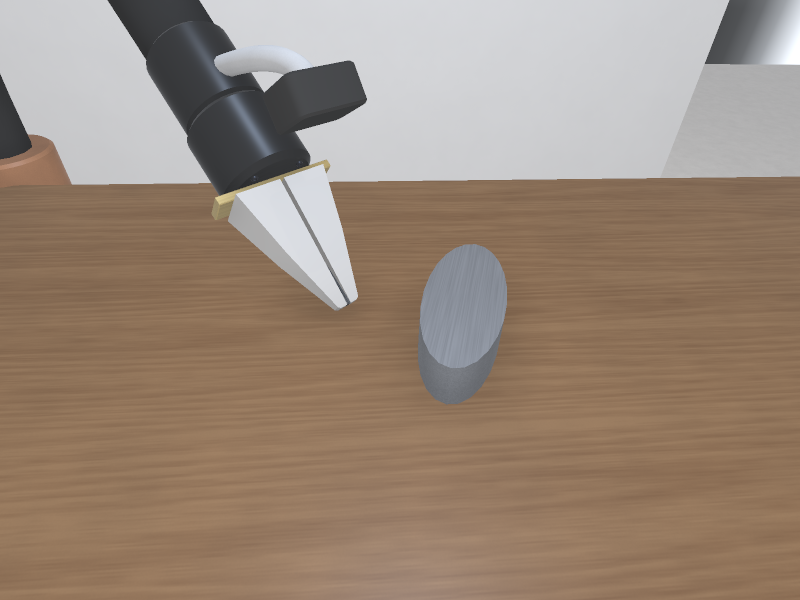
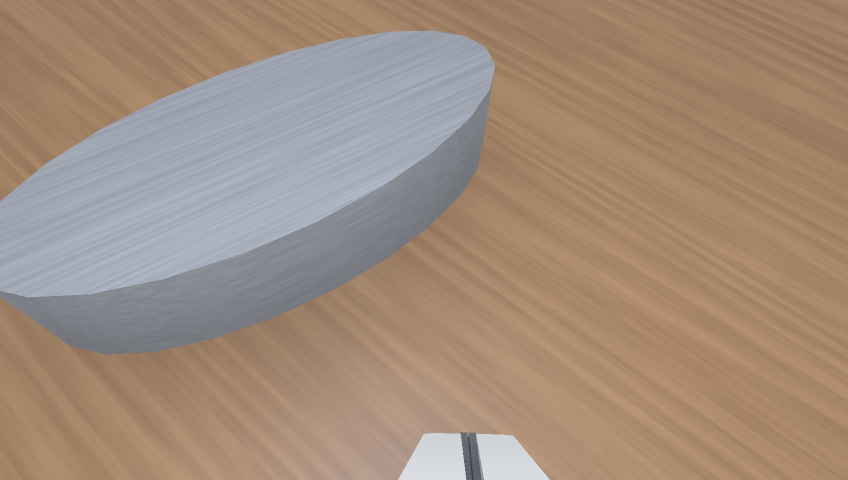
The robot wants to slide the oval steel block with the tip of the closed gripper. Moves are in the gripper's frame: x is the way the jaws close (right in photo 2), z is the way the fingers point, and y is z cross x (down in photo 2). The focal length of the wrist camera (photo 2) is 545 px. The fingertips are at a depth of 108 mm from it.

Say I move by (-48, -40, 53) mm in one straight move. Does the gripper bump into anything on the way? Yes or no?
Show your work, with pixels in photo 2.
Path of the gripper's tip: (467, 443) to (278, 173)
Height above the table: 12 mm to 12 mm
After 46 mm, a finger hits the oval steel block at (310, 263).
Answer: Yes

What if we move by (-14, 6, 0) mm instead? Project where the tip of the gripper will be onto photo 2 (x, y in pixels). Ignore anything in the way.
(396, 465)
